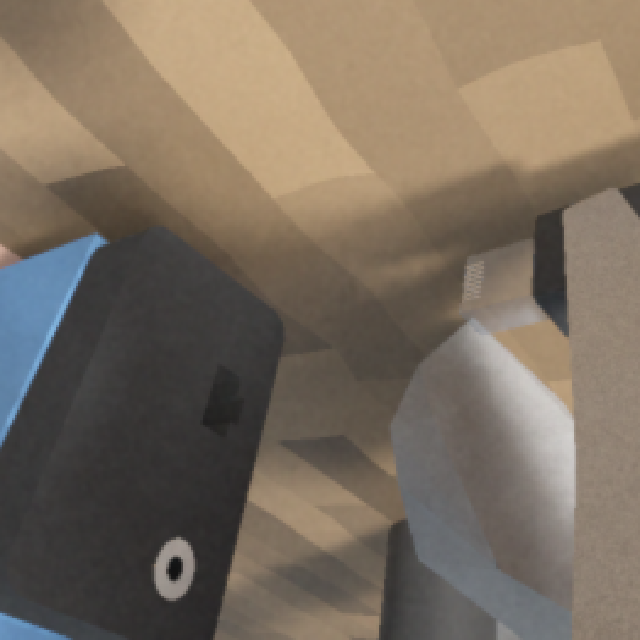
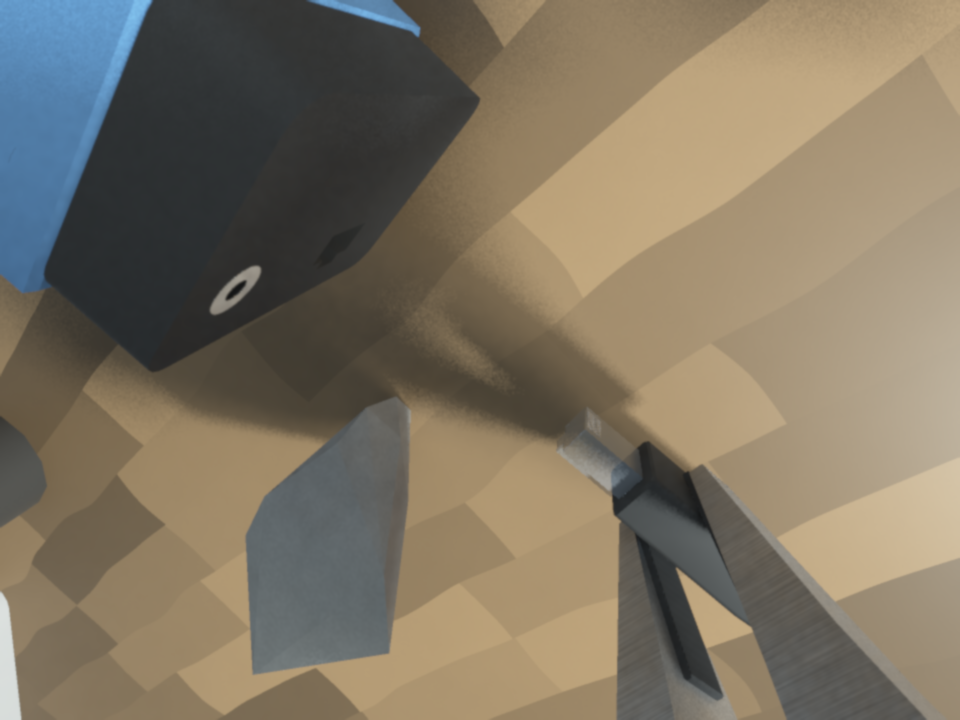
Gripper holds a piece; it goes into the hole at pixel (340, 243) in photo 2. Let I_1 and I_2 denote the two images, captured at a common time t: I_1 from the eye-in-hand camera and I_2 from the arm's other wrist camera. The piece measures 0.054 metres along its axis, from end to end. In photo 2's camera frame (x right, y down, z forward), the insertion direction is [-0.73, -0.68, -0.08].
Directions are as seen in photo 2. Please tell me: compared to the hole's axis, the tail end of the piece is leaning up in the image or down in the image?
Up

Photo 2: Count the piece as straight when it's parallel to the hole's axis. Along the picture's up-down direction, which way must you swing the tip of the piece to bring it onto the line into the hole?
Upward

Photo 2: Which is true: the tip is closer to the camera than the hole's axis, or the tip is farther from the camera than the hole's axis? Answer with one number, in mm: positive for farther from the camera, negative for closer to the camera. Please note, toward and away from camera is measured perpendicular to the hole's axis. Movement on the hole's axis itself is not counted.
10

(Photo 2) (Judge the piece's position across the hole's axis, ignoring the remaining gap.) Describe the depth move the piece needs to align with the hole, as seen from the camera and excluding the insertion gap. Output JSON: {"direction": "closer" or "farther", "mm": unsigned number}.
{"direction": "closer", "mm": 10}

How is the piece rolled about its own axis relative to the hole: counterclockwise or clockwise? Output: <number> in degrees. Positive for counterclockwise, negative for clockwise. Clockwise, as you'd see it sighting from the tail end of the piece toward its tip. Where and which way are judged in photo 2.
-7

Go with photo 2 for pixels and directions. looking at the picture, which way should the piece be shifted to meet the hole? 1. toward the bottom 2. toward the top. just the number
1

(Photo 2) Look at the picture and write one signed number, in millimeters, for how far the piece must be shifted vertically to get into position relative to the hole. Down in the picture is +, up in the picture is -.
+5 mm
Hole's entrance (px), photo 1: (222, 400)
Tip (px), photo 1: (472, 296)
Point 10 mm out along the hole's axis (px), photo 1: (259, 393)
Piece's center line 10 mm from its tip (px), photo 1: (523, 282)
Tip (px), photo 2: (574, 427)
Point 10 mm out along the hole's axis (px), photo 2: (382, 282)
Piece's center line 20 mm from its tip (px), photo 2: (648, 490)
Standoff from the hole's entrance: 56 mm
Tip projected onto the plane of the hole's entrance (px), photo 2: (365, 233)
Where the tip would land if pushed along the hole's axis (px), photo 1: (238, 349)
